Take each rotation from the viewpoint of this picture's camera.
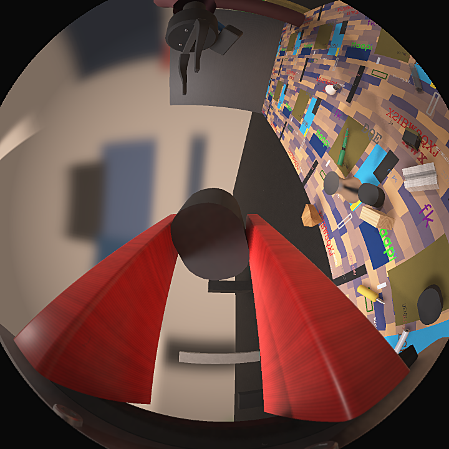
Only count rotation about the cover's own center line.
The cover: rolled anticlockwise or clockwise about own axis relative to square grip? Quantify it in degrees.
Anticlockwise, 16°
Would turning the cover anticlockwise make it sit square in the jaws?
No
